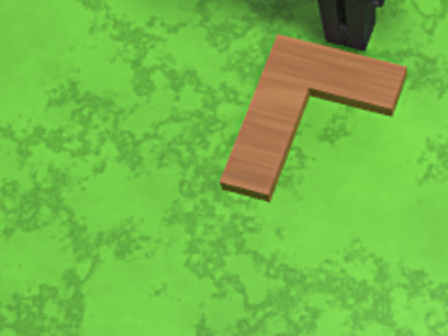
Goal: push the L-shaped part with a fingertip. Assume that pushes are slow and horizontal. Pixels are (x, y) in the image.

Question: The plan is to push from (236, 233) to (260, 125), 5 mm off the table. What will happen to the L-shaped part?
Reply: It slides, and turns clockwise by about 10° (seen from above).
